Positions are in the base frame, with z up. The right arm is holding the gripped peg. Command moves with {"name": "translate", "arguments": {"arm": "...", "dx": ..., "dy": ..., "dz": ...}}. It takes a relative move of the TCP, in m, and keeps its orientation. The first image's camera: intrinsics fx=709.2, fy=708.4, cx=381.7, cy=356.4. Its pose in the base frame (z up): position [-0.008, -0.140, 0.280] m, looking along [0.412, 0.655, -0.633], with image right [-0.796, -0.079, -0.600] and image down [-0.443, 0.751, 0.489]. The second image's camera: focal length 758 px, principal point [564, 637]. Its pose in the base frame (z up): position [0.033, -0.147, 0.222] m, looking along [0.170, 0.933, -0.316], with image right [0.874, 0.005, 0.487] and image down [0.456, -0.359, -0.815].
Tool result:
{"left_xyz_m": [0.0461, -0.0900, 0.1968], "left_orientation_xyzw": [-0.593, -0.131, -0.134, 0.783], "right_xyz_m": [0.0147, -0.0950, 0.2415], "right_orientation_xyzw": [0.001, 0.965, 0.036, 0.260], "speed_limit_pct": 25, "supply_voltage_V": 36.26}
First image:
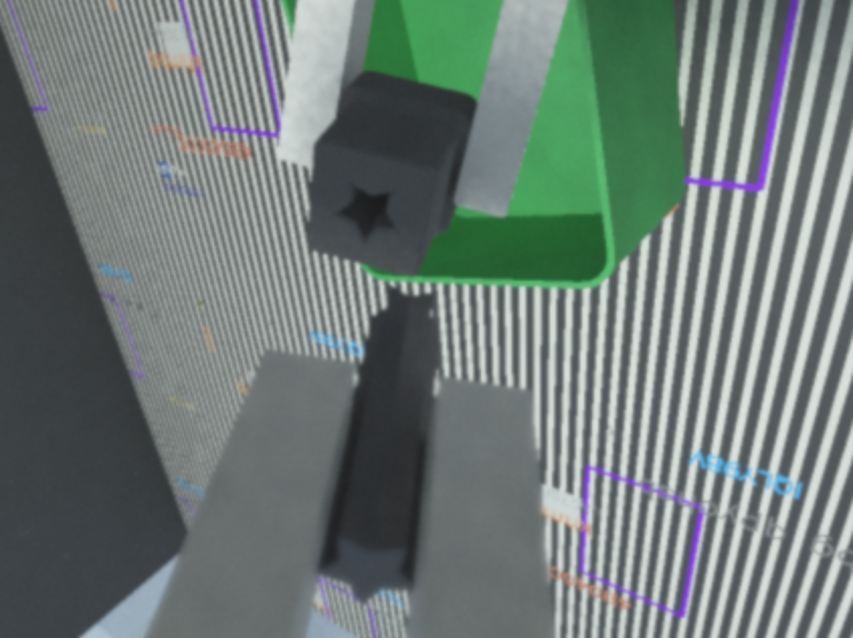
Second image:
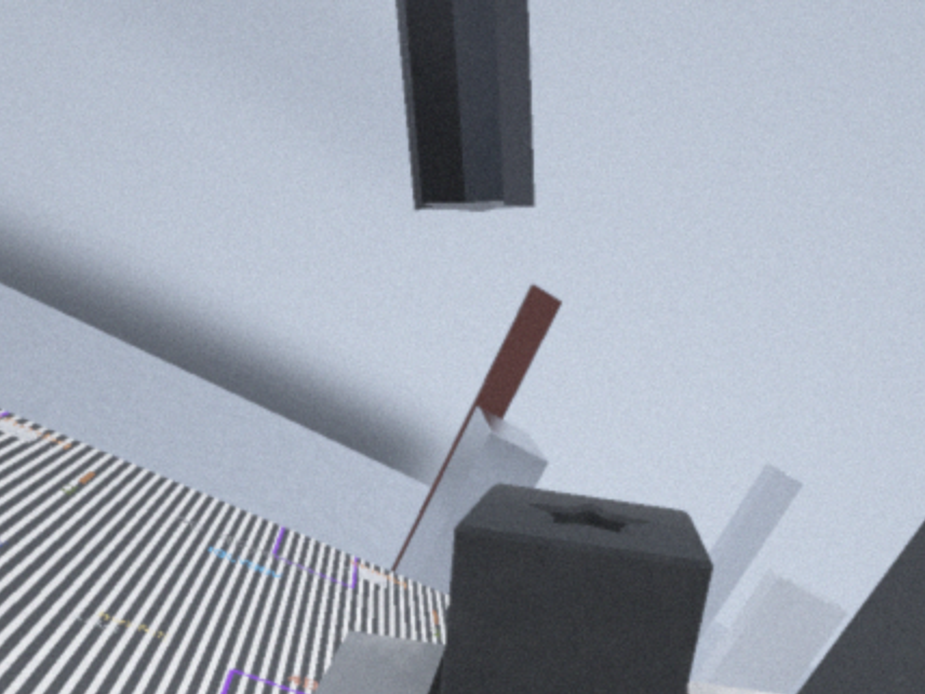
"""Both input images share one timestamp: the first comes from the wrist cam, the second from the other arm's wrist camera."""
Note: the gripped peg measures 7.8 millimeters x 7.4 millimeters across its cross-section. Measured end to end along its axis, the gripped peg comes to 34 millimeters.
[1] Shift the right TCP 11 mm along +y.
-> {"name": "translate", "arguments": {"arm": "right", "dx": 0.0000, "dy": 0.0110, "dz": 0.0000}}
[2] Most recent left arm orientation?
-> [-0.593, -0.131, -0.134, 0.783]
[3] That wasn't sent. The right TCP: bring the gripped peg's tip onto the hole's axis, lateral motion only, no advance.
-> {"name": "translate", "arguments": {"arm": "right", "dx": 0.0093, "dy": -0.0006, "dz": 0.0037}}
